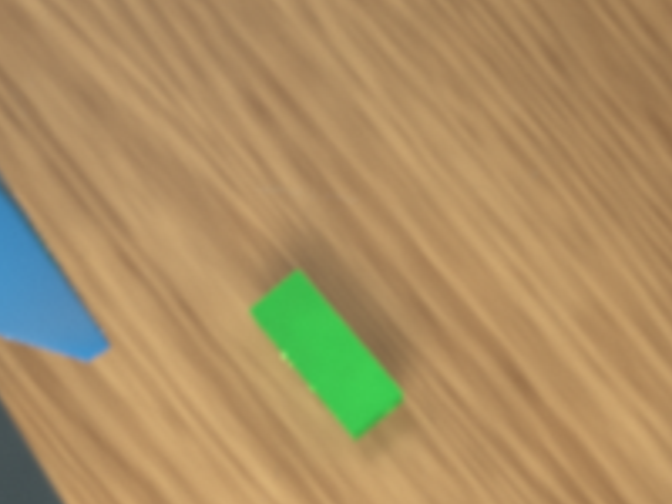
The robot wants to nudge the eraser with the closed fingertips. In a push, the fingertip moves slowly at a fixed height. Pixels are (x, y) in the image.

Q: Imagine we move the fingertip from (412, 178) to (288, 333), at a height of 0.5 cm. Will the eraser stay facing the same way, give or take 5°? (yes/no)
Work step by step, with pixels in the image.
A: In the image, it goes mostly down.
The center of mass is at (327, 356).
The push's line passes left of the center of mass.
Pushing down, left of the center of mass, turns it counterclockwise.
Answer: no
